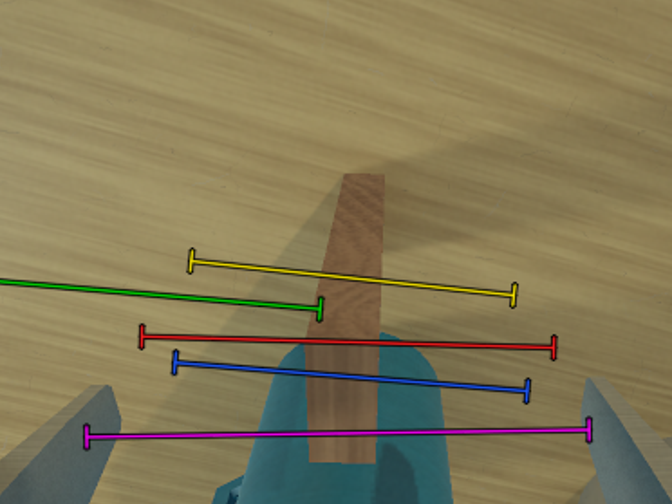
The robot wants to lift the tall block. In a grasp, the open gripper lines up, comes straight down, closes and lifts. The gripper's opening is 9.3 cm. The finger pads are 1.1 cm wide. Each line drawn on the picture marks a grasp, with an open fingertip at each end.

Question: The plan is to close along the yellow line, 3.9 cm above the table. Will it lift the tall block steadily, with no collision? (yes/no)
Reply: yes
